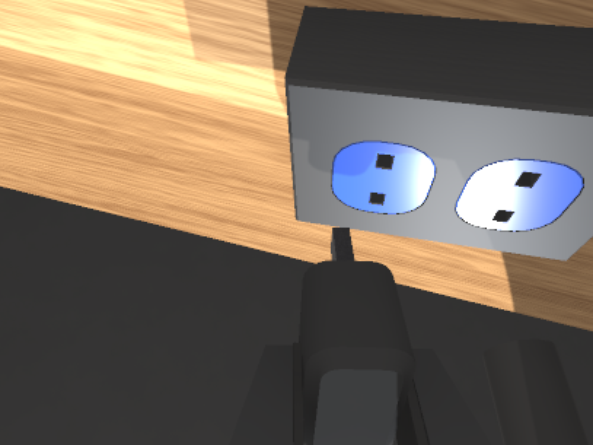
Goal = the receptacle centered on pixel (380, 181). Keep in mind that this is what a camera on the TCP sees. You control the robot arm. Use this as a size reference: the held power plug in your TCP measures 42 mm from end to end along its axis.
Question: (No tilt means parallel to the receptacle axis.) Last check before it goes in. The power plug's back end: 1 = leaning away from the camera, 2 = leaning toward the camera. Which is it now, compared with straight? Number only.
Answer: 2

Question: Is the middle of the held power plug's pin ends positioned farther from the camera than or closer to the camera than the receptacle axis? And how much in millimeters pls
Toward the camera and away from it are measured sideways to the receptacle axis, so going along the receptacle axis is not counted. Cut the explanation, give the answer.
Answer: Closer, 22.3 mm

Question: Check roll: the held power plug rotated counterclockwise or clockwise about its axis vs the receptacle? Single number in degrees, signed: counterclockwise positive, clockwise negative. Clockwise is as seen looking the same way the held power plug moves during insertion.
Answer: -2.2

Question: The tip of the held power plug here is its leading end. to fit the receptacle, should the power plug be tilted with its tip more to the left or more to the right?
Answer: right

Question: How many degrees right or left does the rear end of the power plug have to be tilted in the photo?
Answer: 11.6° left.

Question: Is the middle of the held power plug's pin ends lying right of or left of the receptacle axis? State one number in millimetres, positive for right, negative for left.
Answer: -9.2

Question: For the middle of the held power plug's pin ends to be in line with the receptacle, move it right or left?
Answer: Right

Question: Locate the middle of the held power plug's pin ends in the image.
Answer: (335, 270)

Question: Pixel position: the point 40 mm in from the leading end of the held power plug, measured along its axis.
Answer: (351, 414)

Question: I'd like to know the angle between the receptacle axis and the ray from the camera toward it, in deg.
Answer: 54.9°

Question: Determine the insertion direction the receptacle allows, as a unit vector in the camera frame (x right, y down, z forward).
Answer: [0.20, -0.86, 0.47]

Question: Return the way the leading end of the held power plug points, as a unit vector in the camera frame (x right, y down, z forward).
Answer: [0.01, -0.60, 0.80]

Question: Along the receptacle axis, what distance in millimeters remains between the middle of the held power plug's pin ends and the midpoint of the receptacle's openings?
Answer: 44.9 mm

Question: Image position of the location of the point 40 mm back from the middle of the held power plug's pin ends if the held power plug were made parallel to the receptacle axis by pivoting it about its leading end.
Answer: (307, 437)

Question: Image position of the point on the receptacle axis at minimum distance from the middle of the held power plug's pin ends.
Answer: (364, 305)

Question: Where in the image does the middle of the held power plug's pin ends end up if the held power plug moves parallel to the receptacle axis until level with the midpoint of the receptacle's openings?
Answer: (357, 135)

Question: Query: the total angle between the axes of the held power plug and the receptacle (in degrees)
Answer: 26.6°
